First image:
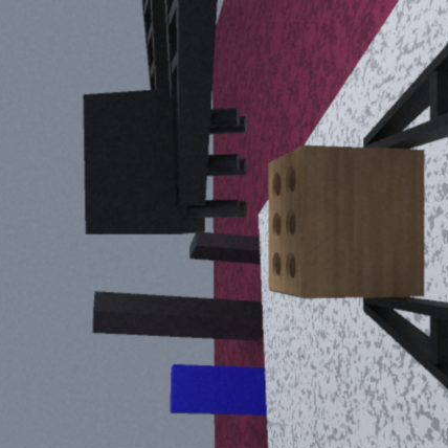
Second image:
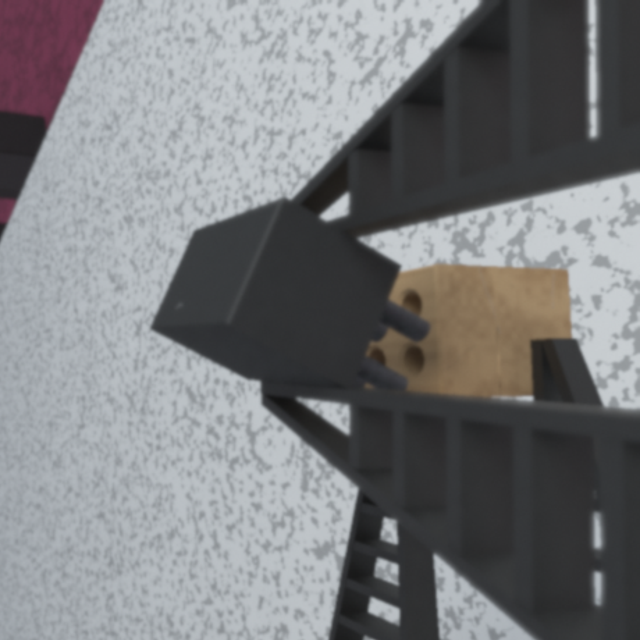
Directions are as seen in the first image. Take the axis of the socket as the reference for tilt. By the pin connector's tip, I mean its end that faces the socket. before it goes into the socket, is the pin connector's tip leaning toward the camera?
yes

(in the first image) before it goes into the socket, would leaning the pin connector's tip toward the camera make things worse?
yes

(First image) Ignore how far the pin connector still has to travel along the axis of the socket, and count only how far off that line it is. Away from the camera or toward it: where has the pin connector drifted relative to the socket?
Toward it

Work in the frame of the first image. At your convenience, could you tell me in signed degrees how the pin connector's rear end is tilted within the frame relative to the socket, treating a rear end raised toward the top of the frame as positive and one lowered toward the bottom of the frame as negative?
-2.1°

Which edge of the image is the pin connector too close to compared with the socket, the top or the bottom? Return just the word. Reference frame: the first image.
top

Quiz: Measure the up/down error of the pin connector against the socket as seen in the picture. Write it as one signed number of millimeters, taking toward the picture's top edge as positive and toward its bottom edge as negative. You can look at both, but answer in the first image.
+11 mm

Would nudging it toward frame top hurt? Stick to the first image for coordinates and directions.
Yes
